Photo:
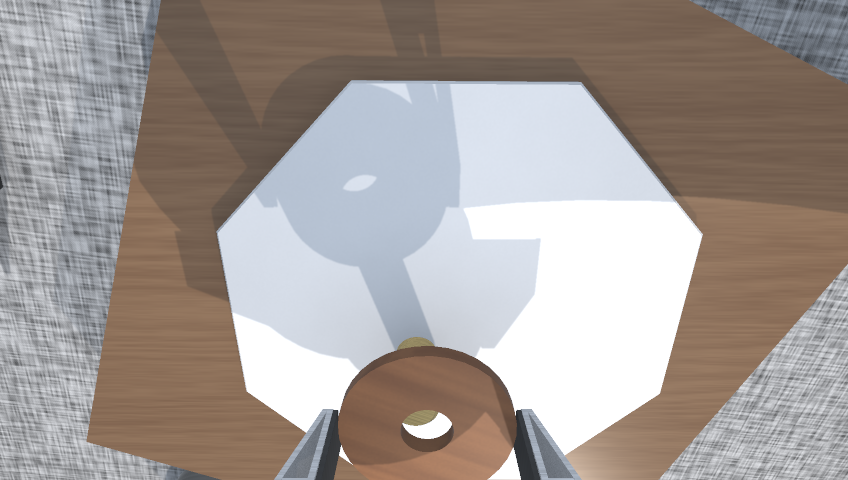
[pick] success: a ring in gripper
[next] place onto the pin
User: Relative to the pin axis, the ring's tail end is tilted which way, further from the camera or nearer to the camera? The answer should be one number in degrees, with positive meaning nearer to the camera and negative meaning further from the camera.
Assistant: +2.2
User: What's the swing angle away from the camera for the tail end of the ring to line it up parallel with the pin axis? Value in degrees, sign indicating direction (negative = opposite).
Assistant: +2.2
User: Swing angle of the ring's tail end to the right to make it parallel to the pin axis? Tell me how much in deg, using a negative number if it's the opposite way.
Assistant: +0.8
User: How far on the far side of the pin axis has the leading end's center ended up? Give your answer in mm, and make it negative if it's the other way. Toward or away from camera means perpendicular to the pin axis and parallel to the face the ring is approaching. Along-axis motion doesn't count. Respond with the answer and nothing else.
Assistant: 0.0
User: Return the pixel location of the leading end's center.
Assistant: (427,418)
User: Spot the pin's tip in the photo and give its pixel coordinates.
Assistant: (415,410)
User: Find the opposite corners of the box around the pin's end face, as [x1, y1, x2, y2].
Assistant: [395, 395, 434, 425]
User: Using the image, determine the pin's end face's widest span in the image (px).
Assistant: 39
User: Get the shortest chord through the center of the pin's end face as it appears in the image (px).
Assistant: 30
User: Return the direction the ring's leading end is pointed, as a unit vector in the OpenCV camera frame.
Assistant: [0.01, -0.35, 0.94]
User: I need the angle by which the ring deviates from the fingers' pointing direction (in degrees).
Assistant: 2.3
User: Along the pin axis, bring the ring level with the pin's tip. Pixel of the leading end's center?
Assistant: (427,411)
